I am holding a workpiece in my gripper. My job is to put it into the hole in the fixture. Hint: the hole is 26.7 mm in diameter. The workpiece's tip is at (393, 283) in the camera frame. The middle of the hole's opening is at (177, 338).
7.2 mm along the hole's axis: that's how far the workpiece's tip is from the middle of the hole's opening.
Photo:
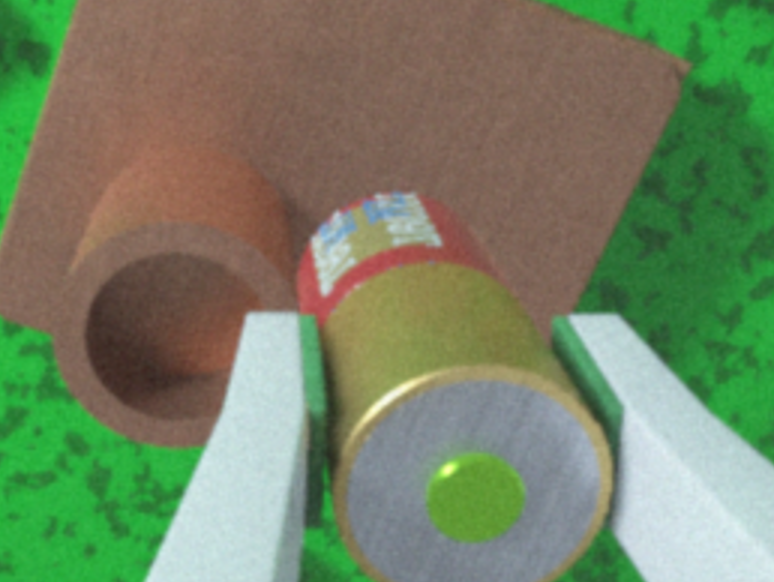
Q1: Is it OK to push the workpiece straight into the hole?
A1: Not yet. Move the workpiece 3.0 cm to the left and 1.0 cm away from the viewer. Then slide it straight in.

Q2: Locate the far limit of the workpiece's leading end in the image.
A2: (394, 370)

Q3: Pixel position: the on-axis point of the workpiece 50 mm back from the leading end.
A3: (473, 494)

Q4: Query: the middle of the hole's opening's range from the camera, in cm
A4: 16.2 cm

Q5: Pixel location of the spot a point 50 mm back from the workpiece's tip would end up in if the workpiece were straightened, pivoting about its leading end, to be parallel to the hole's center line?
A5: (455, 496)

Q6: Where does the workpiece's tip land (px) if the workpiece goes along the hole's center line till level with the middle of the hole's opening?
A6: (387, 263)
